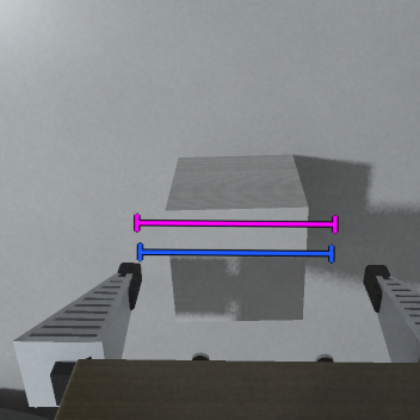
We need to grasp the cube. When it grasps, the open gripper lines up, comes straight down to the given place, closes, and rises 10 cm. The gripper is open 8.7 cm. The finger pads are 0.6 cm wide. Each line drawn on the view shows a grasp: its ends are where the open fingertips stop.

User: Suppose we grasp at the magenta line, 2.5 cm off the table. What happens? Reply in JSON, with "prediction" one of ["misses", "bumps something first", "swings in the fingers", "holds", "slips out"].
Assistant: {"prediction": "holds"}
